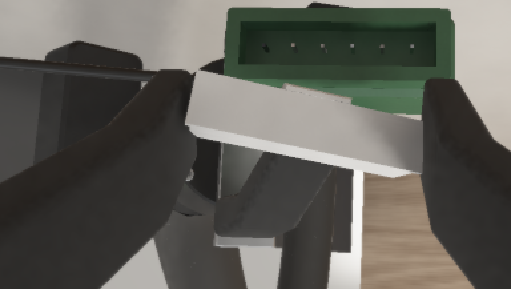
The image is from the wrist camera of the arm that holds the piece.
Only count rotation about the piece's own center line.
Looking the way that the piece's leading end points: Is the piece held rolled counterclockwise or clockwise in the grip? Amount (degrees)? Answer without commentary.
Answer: 9° clockwise
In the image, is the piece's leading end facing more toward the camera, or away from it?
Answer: away
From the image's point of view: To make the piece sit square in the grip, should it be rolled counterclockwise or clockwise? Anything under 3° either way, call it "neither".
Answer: counterclockwise
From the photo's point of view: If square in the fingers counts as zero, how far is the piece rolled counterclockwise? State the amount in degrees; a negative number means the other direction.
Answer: -9
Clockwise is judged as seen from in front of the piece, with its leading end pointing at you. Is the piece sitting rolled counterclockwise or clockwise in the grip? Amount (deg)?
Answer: 9° counterclockwise
